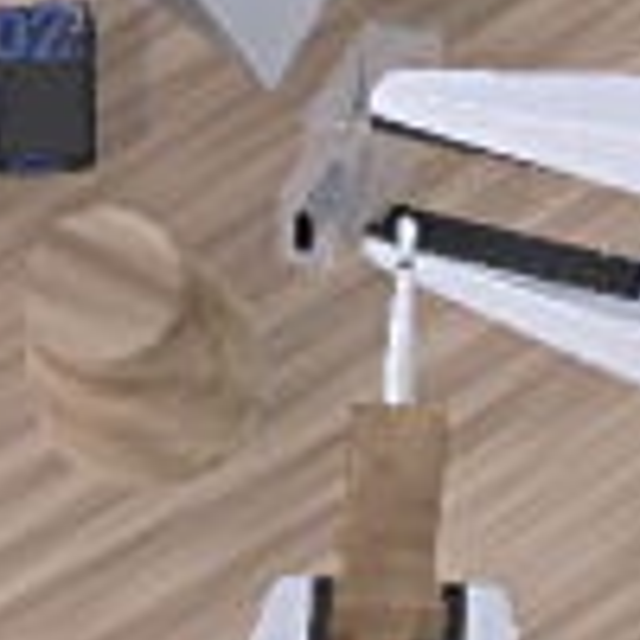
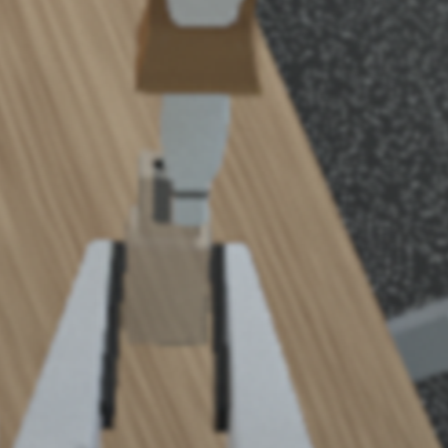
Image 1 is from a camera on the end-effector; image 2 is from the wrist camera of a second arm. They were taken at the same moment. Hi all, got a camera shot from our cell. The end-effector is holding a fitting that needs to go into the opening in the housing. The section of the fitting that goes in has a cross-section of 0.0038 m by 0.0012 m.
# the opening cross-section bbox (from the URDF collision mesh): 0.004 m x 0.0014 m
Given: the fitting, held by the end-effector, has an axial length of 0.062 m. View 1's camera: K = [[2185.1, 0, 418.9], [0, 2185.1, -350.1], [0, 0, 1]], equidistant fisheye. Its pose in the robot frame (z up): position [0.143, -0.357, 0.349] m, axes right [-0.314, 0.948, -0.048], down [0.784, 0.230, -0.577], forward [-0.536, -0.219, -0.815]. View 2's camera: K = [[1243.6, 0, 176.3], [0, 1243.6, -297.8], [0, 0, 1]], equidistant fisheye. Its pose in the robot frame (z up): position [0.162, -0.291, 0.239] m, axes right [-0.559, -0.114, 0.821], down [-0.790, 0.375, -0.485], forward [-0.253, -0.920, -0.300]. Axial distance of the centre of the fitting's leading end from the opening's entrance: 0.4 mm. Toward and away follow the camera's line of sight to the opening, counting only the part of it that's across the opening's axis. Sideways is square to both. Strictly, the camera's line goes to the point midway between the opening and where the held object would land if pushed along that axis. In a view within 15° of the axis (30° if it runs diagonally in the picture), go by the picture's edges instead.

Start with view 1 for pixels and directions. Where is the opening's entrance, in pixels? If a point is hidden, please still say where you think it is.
[303, 232]
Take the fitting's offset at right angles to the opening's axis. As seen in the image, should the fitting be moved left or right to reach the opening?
Left
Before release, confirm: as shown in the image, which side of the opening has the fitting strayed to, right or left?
Right
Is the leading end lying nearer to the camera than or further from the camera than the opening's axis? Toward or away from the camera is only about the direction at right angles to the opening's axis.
nearer
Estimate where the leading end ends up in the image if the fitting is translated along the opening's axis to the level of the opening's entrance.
[408, 234]
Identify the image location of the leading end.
[407, 236]
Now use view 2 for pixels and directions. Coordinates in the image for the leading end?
[188, 220]
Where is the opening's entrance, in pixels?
[170, 164]
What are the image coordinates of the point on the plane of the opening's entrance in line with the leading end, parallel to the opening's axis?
[188, 222]
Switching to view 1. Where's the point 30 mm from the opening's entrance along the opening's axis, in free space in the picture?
[171, 440]
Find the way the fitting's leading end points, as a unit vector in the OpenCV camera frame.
[0.02, -0.33, 0.95]
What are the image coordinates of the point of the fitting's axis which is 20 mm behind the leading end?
[399, 382]
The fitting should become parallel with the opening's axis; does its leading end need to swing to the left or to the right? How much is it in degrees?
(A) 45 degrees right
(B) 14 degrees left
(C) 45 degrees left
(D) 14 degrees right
D
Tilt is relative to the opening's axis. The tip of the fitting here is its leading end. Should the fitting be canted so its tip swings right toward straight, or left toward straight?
Right
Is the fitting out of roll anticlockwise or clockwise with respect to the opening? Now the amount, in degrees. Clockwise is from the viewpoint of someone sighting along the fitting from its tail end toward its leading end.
Hard to tell from this view: somewhere between 13 degrees clockwise and 20 degrees anticlockwise. A closer look or another angle would help.
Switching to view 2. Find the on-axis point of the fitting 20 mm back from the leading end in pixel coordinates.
[194, 121]
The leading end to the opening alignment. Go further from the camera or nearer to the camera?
further
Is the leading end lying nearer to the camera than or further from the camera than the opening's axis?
nearer
